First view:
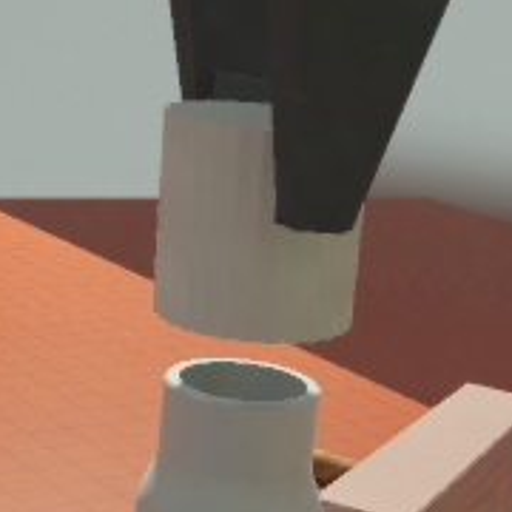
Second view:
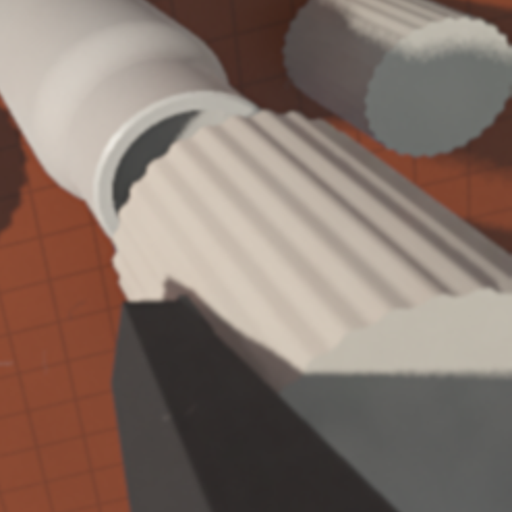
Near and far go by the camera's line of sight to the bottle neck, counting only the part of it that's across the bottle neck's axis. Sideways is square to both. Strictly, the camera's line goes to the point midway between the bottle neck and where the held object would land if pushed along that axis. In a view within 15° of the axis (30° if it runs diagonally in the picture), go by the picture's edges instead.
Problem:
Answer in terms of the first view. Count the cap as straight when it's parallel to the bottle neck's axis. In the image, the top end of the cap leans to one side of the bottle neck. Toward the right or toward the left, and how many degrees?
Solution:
Toward the left, 2°

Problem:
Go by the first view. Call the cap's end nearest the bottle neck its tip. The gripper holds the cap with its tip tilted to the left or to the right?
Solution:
The tip is tilted to the right.

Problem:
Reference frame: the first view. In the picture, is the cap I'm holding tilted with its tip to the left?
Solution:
No

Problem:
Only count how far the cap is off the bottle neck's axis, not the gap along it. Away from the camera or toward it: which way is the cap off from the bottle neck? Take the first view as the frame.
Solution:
toward

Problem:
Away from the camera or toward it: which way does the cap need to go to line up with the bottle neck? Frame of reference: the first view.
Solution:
away
